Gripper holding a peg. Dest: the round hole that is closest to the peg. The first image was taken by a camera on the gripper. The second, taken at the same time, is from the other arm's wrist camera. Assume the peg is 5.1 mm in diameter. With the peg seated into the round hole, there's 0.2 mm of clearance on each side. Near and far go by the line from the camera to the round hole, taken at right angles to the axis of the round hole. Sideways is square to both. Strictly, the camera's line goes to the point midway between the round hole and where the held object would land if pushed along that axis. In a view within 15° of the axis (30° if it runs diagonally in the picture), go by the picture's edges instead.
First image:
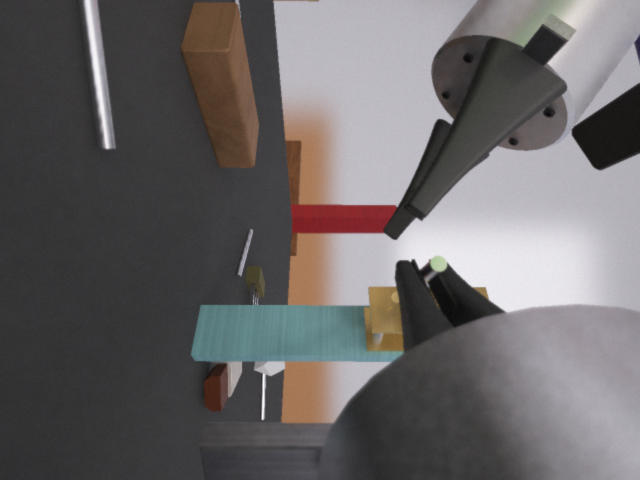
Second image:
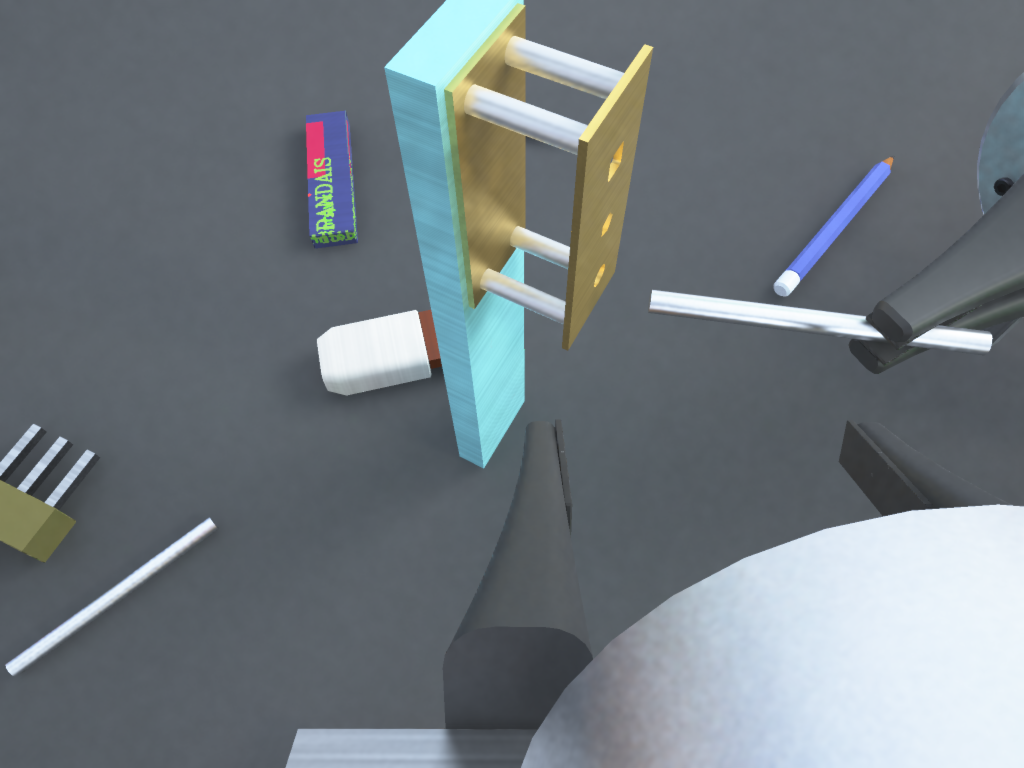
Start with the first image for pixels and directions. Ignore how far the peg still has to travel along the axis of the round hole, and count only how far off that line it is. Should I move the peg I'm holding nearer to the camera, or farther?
I should move it nearer.

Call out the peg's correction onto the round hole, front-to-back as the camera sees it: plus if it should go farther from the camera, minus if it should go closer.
-1.2 mm

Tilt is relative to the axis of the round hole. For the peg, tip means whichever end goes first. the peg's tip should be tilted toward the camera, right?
yes

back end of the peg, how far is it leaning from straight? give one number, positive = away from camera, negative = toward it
-18°

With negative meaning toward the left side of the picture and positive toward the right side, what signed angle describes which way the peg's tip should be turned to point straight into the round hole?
+7°

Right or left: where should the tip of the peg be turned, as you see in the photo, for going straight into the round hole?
right
